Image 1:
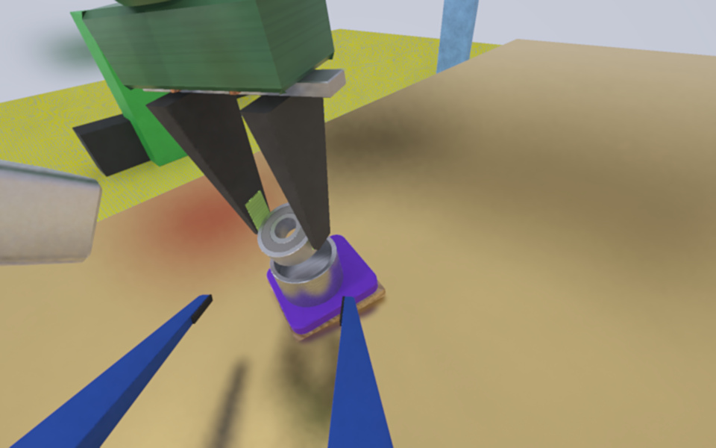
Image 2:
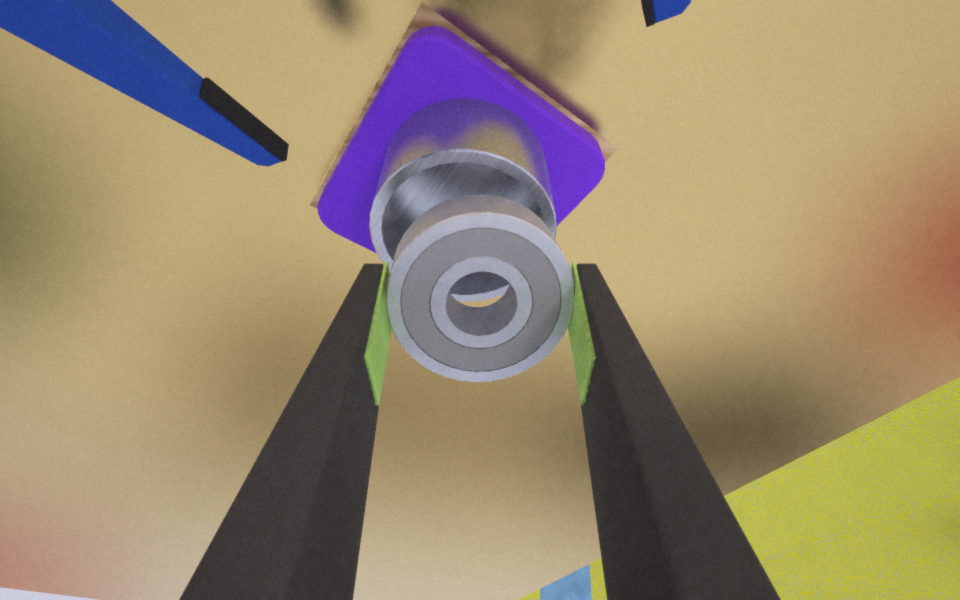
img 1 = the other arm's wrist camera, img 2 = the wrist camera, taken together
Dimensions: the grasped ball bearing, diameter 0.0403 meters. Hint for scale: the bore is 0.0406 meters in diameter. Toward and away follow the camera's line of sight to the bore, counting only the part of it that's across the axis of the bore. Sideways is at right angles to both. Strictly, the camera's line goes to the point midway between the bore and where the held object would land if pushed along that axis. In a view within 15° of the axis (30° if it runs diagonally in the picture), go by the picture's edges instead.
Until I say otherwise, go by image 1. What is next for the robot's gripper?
Tilt the grasped ball bearing's tail end 15° right and 9° to the far side, pivoting on its leading end. Shift the grasped ball bearing 5 mm to the near side. Then push it straight in.
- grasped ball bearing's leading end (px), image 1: (295, 238)
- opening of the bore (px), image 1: (302, 255)
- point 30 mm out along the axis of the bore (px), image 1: (290, 223)
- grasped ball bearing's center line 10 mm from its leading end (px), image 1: (288, 230)
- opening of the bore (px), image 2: (463, 235)
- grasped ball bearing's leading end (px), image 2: (478, 278)
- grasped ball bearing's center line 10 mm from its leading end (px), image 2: (480, 297)
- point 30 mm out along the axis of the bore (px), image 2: (459, 322)
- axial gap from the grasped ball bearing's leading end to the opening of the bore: 13 mm
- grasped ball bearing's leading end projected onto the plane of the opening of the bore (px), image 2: (478, 245)
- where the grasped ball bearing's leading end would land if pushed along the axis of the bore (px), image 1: (300, 250)
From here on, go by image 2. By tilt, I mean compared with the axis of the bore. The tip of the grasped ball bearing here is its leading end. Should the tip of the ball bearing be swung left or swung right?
It should be swung right.
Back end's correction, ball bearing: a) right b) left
b
